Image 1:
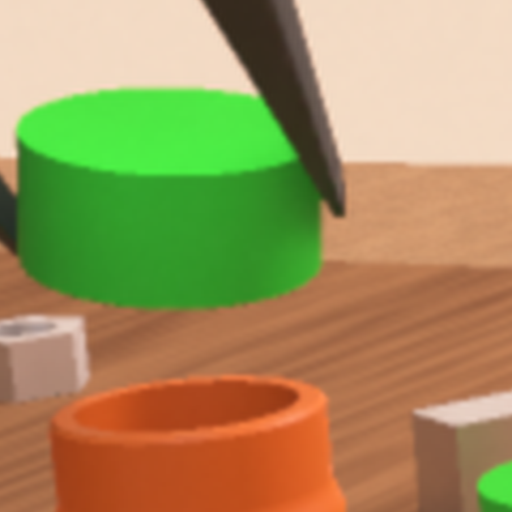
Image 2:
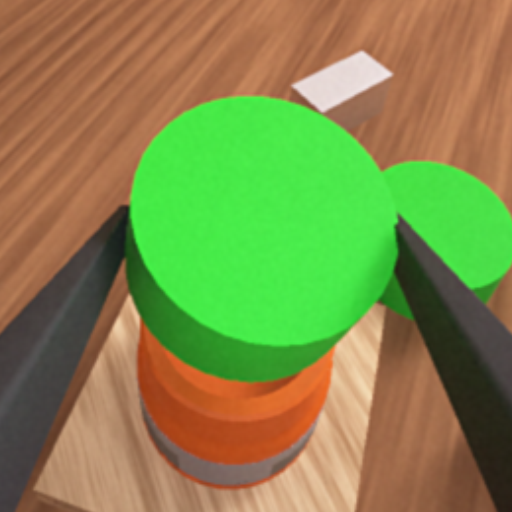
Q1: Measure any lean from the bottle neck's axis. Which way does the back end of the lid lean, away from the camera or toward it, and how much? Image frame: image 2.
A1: Toward the camera, 7 degrees.

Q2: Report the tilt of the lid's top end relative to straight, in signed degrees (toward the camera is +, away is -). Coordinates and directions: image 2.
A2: +7°

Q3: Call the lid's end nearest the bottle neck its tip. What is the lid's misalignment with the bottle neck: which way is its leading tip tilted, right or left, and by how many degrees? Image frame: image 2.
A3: Left, 8 degrees
